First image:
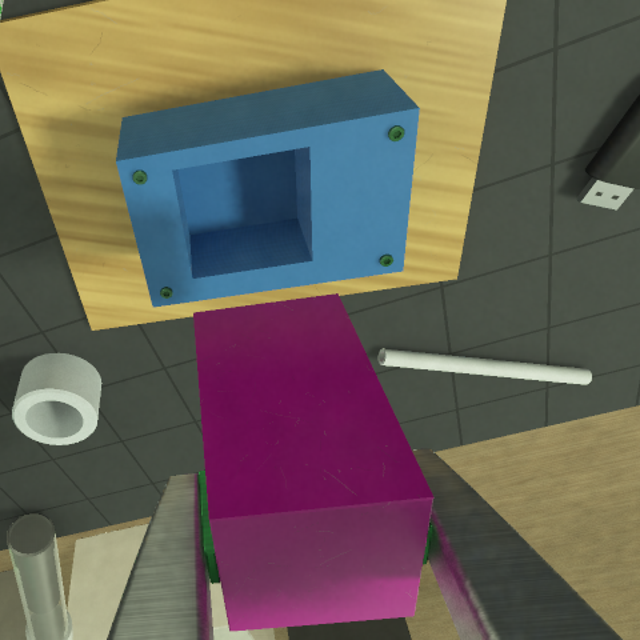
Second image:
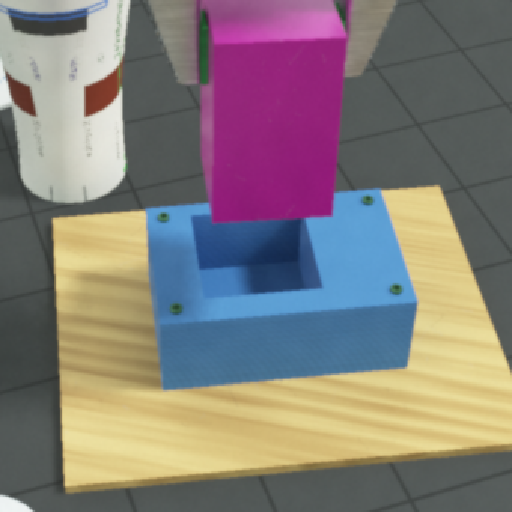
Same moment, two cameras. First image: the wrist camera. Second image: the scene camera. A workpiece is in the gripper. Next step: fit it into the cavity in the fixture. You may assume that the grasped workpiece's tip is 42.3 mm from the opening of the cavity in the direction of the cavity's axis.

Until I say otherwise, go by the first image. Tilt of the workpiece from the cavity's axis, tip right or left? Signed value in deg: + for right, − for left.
-1
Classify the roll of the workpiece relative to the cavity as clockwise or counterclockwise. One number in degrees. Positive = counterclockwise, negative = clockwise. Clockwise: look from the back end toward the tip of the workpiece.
-1
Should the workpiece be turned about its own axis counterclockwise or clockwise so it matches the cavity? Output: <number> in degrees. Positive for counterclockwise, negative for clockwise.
1
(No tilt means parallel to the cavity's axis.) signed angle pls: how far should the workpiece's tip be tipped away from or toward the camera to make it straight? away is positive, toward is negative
-5°
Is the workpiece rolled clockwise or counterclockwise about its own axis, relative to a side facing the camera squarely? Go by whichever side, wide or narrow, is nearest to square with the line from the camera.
clockwise
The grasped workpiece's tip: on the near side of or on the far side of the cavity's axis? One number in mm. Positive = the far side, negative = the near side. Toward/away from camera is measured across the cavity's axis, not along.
15.1
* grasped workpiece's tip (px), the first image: [268, 358]
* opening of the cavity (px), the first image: [246, 218]
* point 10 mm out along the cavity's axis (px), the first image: [250, 236]
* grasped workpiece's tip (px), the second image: [264, 184]
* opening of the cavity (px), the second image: [254, 250]
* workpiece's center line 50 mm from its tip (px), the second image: [270, 31]
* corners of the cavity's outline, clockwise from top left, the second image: [190, 215], [302, 206], [323, 288], [204, 298]
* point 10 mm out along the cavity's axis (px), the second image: [255, 228]
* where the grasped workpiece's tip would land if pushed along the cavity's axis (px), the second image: [260, 285]
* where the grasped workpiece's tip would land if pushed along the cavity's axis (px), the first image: [249, 261]
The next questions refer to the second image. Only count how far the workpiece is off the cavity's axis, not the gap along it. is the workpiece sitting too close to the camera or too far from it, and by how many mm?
too close to the camera, 15.0 mm
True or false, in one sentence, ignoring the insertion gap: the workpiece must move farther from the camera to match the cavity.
True, it must move farther from the camera.
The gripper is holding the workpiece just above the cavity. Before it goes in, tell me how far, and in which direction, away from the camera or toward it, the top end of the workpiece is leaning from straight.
5 degrees, away from the camera
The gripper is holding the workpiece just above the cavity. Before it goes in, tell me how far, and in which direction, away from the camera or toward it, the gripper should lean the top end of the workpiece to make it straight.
5 degrees, toward the camera
